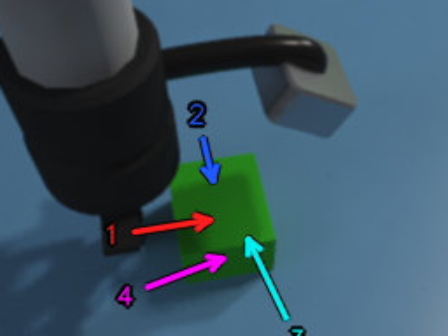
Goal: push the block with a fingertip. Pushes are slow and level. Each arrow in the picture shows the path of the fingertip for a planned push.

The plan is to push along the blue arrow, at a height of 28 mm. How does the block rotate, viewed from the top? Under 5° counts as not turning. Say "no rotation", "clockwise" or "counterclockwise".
no rotation
